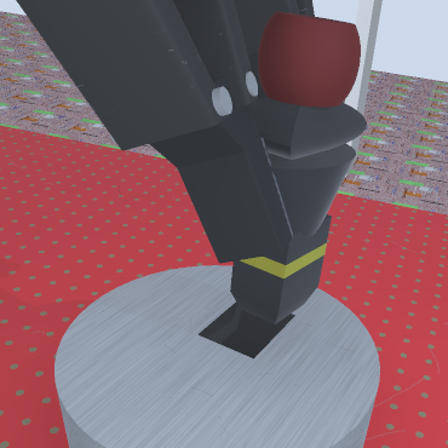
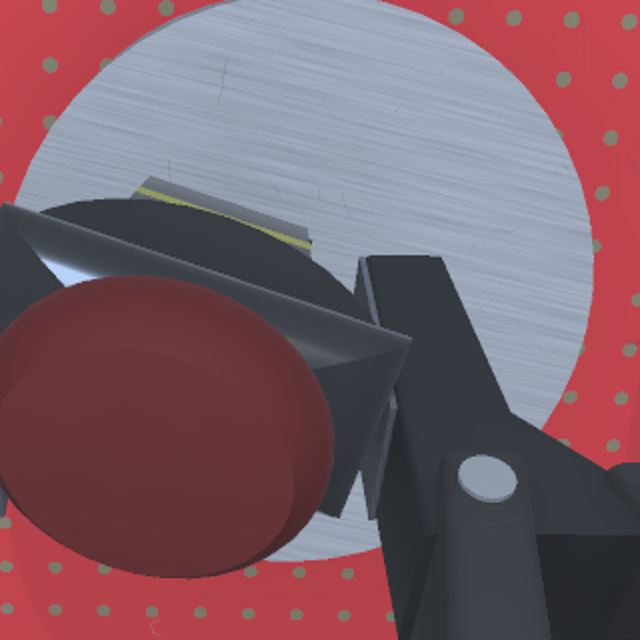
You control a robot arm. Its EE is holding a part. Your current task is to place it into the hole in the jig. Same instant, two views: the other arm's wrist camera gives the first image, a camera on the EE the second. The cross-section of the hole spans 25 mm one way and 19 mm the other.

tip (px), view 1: (273, 306)
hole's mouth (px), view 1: (248, 324)
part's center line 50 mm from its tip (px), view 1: (299, 130)
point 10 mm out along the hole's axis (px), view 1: (249, 297)
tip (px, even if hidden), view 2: (213, 248)
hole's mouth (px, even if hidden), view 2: (214, 281)
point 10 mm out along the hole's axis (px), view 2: (217, 300)
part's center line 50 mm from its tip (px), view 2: (177, 358)
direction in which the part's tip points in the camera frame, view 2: [0.10, -0.28, 0.96]
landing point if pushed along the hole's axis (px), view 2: (210, 236)
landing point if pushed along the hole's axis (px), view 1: (271, 328)

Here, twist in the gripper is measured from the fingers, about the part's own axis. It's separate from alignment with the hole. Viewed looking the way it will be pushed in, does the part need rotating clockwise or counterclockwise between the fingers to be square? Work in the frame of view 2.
counterclockwise

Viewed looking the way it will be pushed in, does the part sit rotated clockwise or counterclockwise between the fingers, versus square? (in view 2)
clockwise

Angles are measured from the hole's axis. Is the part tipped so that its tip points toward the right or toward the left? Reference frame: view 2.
Its tip points toward the right.

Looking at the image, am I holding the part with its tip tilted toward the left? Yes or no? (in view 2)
No

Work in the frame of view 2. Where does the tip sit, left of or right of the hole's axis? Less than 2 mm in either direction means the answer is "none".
none

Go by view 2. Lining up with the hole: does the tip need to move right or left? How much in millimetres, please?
right, 0.7 mm

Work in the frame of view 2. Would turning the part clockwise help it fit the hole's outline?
No.

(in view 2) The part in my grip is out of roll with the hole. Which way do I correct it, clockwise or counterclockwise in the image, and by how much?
Counterclockwise, by 4.1°.

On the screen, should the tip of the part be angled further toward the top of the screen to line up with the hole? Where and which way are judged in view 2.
Yes

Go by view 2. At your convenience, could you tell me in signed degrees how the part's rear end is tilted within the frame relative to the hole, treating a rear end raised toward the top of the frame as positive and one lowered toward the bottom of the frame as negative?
+1.6°

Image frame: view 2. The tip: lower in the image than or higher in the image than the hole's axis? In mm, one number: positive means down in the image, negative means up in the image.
-6.9

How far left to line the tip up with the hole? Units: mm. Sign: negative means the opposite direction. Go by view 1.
+6.9

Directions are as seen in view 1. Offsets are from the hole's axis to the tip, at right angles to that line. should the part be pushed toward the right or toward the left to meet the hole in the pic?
toward the left
